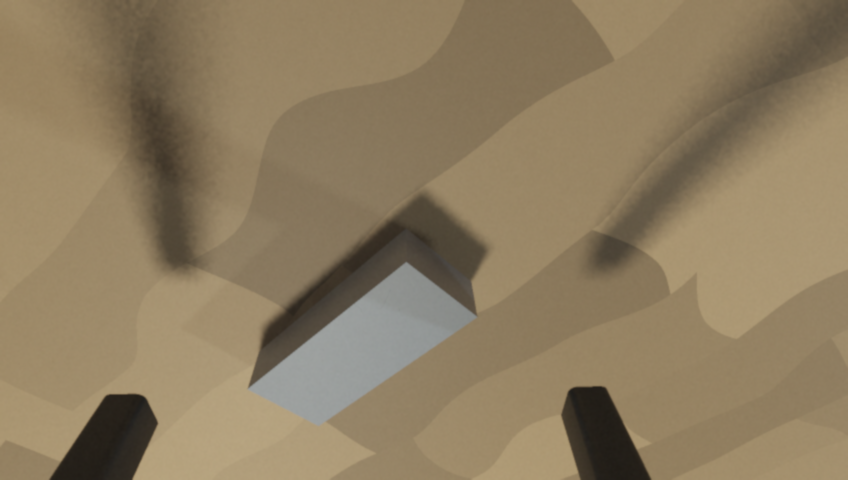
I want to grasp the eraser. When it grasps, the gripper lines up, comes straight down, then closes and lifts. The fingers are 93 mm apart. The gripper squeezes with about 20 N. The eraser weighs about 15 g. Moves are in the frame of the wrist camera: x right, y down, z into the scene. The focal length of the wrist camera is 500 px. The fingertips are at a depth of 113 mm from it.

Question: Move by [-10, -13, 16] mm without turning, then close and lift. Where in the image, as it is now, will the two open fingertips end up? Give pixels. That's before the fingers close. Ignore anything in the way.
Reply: [147, 339] and [507, 334]

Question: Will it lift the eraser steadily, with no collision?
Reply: Yes

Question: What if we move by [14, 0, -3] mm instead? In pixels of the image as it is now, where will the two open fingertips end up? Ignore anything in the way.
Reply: [207, 416] and [630, 408]
